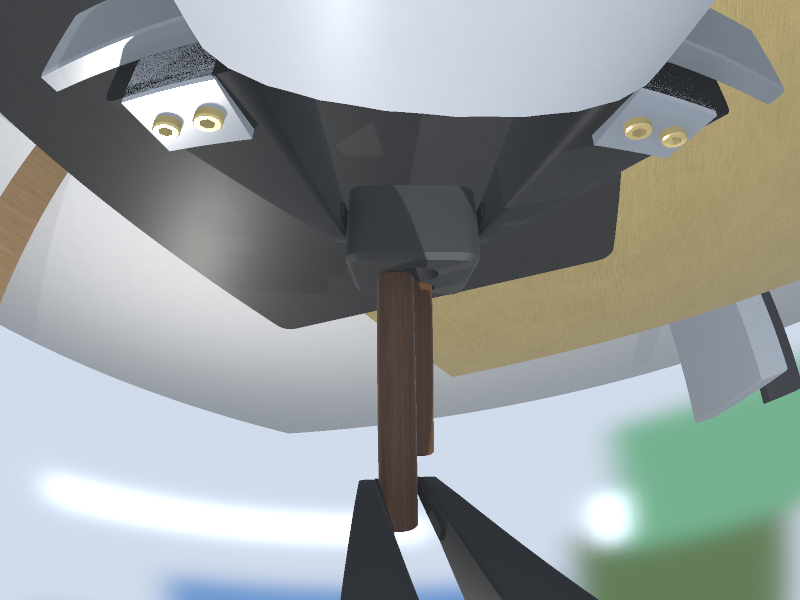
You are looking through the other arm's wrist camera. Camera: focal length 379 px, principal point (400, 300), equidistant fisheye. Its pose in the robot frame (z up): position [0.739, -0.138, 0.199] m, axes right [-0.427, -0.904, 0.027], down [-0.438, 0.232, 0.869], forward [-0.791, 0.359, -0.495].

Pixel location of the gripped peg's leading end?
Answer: (395, 275)
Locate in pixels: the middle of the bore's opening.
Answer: (417, 274)
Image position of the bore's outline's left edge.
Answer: (396, 274)
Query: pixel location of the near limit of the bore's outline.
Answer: (418, 267)
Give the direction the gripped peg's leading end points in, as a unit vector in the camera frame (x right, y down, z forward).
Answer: [-0.02, -0.96, 0.26]
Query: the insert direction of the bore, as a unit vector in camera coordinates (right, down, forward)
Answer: [0.00, -0.97, 0.25]
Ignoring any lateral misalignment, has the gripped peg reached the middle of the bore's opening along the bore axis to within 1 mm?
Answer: Yes
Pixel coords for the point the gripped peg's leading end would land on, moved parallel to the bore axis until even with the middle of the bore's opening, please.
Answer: (395, 275)
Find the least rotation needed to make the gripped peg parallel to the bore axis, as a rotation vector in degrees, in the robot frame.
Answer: [-1, 0, 0]
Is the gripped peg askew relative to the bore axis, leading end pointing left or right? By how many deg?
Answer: Left, 1°
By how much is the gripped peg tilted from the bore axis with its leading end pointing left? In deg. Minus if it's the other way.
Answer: +1
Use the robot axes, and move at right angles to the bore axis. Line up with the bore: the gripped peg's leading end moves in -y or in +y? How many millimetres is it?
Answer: -y, 8 mm
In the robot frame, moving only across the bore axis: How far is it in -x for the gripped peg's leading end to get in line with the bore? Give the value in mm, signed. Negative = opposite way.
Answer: +3
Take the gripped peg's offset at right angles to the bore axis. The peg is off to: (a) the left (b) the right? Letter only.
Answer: a
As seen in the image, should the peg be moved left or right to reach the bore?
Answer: Right
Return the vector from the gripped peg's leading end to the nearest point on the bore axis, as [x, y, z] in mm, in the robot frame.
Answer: [-2.8, -8.1, 0.5]
